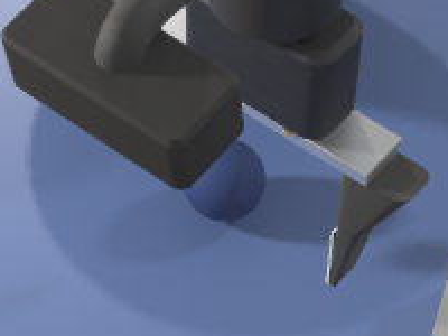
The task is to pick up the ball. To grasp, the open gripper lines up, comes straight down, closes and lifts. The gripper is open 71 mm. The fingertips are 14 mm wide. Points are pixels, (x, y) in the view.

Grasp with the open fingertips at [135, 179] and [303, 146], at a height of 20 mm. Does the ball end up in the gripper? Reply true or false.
true
